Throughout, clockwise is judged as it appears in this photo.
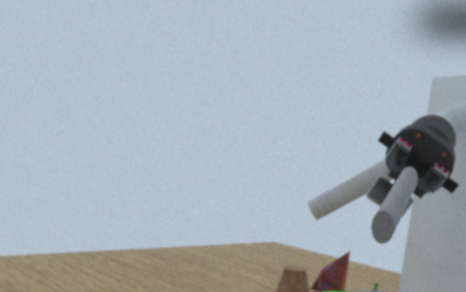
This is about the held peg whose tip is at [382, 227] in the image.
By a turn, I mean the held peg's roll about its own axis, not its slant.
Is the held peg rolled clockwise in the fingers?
no
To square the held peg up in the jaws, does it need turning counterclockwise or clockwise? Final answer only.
clockwise
